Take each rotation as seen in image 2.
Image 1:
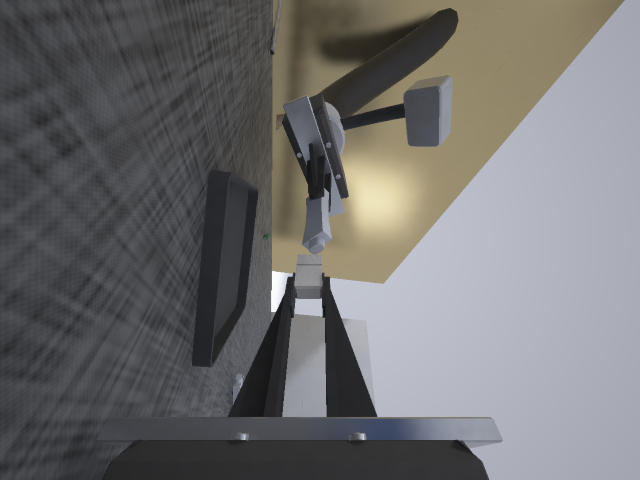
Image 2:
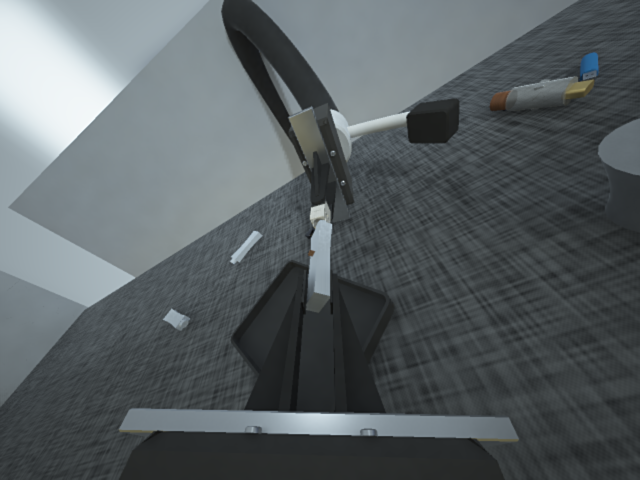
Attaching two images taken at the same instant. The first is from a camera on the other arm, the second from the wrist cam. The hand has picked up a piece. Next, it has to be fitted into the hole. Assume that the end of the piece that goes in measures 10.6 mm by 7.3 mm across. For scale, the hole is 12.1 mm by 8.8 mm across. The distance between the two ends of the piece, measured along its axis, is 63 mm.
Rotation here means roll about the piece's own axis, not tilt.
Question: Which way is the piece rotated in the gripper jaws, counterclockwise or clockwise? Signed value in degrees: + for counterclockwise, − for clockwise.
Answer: -22
